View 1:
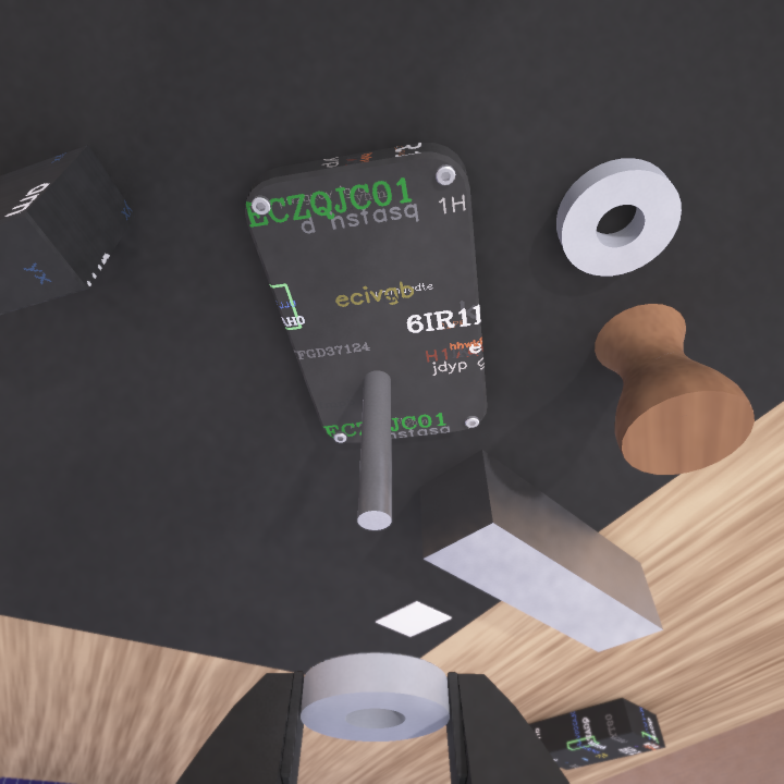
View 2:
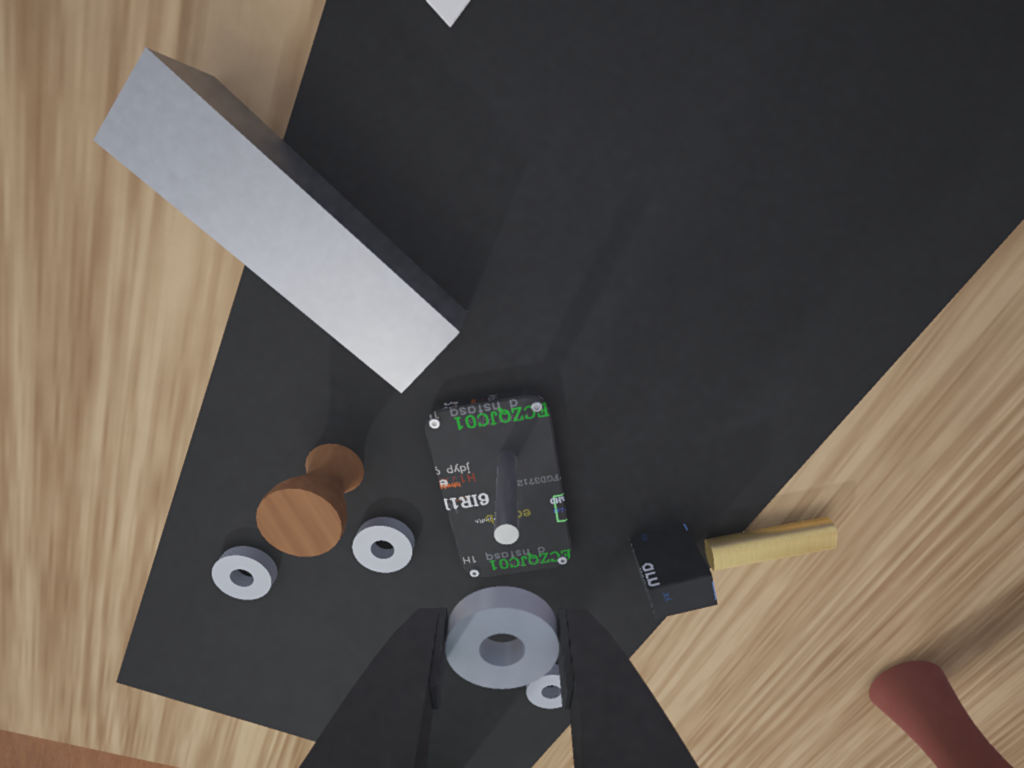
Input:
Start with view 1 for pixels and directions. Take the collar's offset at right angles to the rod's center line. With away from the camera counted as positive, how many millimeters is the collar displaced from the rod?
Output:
1 mm
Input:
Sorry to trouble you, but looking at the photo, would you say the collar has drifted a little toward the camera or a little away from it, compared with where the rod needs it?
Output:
away
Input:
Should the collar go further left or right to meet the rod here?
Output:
left
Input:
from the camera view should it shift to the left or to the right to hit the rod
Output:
to the left
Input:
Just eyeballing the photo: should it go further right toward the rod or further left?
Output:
It should go further left.
